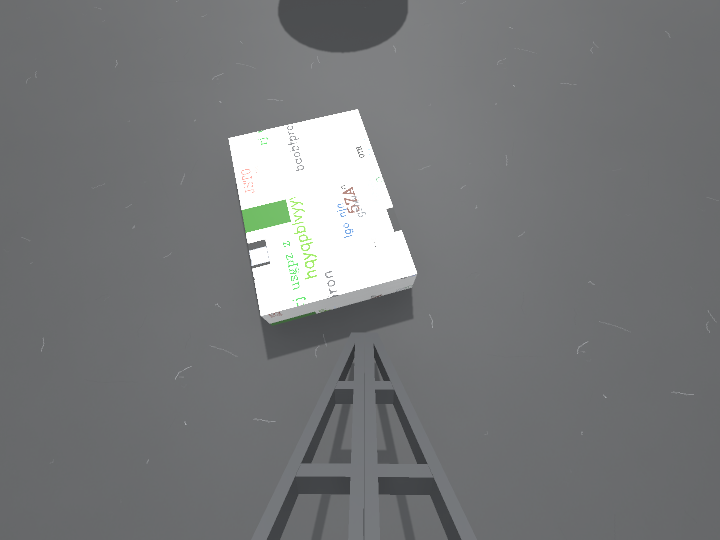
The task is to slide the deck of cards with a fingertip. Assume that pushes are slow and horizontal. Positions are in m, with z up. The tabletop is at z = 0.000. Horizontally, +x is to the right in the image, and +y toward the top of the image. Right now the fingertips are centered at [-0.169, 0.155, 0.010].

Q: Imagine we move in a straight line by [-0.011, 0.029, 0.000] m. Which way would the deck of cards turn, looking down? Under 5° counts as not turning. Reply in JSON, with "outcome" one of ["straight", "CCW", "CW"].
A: {"outcome": "straight"}

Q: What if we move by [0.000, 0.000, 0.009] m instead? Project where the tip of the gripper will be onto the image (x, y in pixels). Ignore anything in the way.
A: [364, 333]
